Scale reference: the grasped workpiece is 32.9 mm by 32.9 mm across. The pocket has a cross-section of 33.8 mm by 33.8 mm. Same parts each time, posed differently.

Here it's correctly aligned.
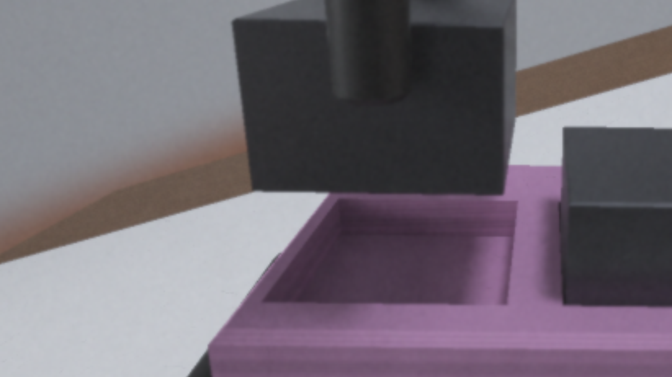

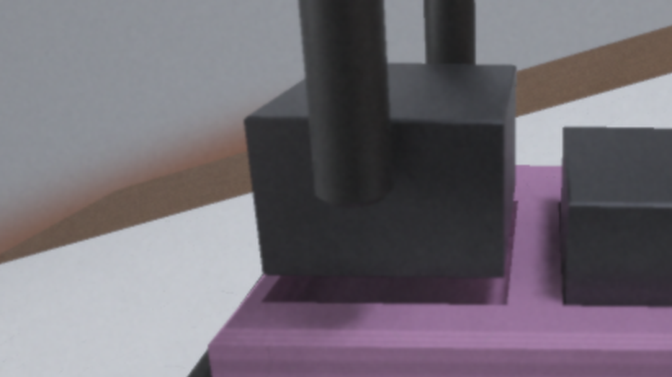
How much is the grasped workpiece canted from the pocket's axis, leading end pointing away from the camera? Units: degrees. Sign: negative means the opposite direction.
0

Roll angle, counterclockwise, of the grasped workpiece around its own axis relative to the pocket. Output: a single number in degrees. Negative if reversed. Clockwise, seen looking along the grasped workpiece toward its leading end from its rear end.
0

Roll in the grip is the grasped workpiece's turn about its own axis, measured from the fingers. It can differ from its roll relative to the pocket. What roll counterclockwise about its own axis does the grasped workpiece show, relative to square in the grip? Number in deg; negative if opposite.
8
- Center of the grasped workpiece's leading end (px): (409, 223)

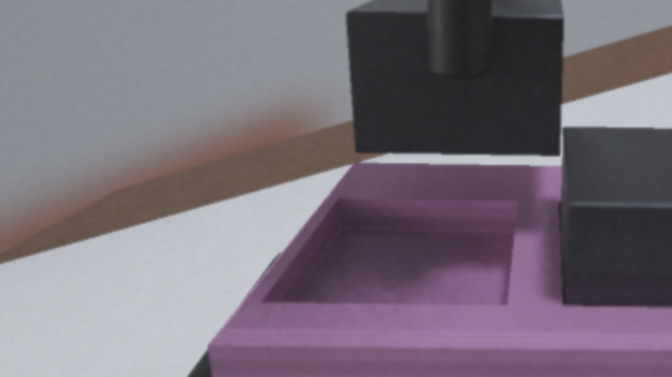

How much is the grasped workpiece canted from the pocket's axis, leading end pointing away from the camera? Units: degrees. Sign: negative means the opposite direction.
0

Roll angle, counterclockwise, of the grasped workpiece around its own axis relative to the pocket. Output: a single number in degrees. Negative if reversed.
0

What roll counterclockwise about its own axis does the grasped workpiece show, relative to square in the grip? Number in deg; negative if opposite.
0
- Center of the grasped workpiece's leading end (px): (470, 124)

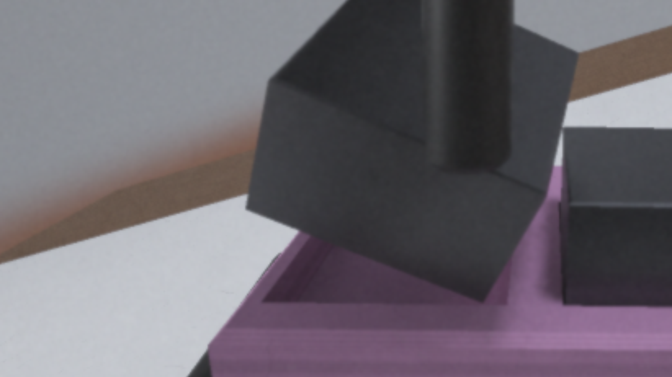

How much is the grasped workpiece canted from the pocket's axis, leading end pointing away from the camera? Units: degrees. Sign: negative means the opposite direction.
26

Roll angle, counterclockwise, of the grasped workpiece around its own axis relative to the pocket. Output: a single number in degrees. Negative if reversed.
-5

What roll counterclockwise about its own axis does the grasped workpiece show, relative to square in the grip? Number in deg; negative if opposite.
-16
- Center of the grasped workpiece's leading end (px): (408, 177)

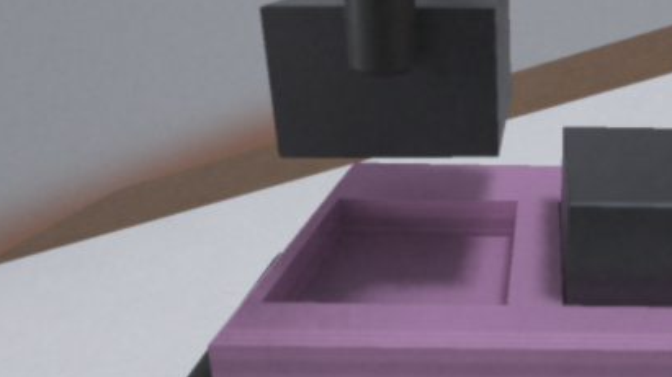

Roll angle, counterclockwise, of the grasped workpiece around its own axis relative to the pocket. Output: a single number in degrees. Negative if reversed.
0
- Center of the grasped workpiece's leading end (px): (411, 124)

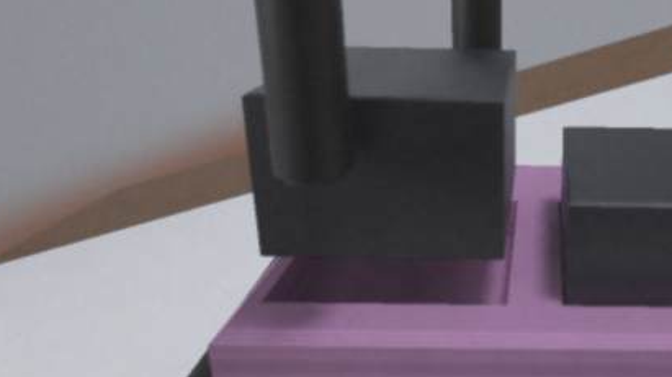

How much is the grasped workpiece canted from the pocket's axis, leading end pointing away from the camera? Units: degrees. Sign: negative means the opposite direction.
0

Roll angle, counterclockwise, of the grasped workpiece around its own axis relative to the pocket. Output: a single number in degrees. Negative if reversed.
0

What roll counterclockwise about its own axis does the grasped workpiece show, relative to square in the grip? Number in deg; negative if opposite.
19
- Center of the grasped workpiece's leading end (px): (408, 207)

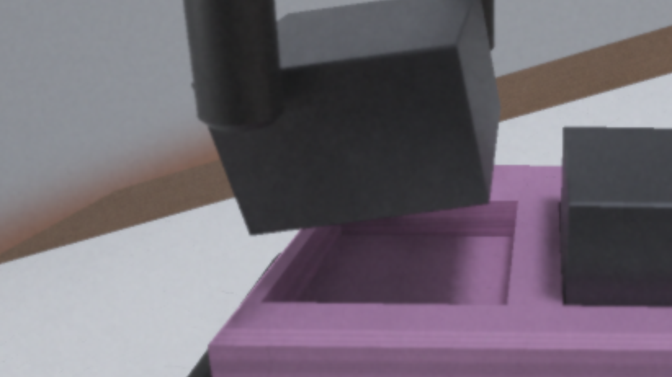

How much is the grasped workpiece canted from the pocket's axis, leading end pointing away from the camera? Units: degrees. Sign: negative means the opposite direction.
4

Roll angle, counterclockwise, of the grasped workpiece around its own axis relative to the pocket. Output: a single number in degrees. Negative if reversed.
1

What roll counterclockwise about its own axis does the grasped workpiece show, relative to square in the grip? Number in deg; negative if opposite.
26
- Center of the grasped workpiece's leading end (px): (394, 164)
